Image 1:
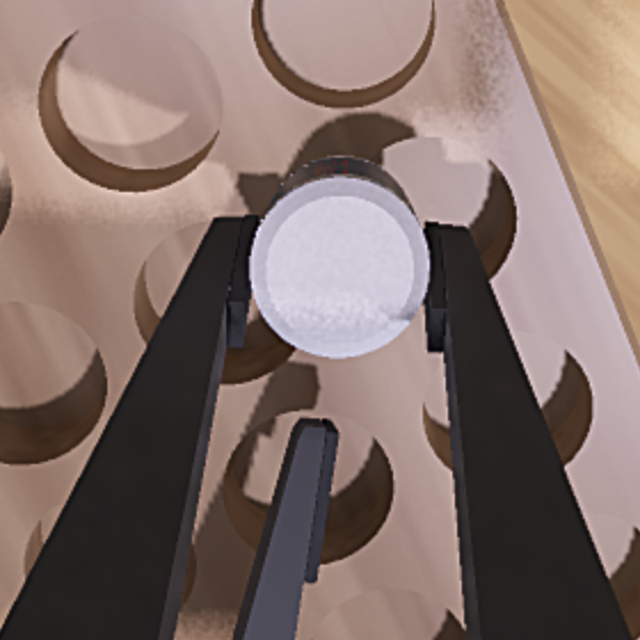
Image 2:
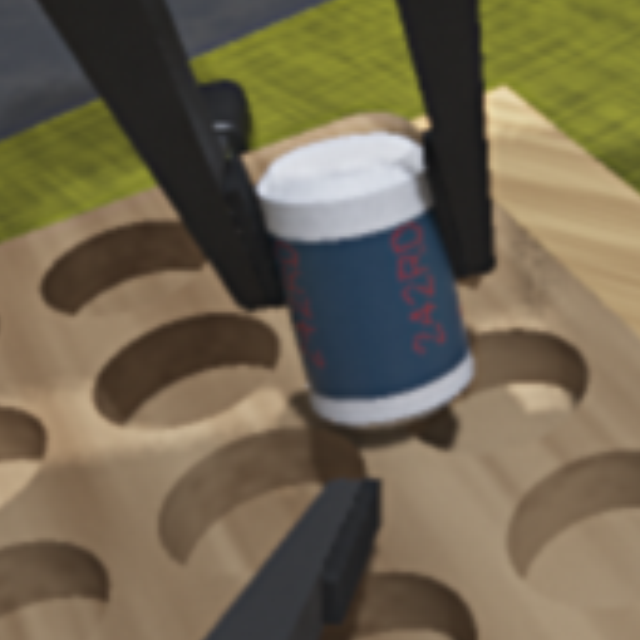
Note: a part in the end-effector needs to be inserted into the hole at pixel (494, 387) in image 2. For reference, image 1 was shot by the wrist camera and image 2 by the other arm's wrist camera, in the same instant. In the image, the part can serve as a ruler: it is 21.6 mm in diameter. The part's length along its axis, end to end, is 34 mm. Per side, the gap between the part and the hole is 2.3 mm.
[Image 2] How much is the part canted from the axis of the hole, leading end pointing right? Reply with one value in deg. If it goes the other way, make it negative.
-3

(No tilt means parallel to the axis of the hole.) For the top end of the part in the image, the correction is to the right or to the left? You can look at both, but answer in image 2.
left

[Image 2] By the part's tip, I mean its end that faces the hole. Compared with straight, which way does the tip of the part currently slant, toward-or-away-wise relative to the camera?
Toward the camera
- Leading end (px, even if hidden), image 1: [340, 228]
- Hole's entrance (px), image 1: [428, 222]
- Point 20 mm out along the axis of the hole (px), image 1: [436, 276]
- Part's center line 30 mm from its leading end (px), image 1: [340, 263]
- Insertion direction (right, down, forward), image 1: [-0.05, -0.19, 0.98]
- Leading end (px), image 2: [396, 395]
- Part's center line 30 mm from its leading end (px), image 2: [349, 189]
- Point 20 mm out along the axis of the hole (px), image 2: [466, 271]
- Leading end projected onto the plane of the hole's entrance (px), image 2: [399, 407]
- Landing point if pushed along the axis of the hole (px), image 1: [340, 223]

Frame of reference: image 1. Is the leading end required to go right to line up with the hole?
Yes
